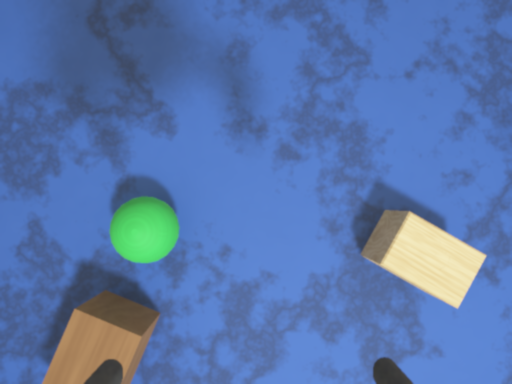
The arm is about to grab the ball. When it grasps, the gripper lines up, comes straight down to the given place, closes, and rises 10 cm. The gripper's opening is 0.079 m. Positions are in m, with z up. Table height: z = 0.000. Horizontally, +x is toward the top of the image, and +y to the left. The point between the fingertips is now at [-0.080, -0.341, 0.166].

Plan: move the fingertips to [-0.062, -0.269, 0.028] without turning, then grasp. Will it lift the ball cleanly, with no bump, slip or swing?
No.

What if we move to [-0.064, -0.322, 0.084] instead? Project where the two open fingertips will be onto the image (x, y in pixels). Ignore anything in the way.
[142, 270] and [286, 270]

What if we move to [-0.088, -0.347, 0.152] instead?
[155, 374] and [374, 373]

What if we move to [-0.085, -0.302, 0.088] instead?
[103, 311] and [251, 310]

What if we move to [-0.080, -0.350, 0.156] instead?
[161, 357] and [387, 356]

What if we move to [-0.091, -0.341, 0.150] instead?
[139, 381] and [356, 379]

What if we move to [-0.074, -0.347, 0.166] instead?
[144, 352] and [390, 350]

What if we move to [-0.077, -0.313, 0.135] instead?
[83, 327] and [279, 326]
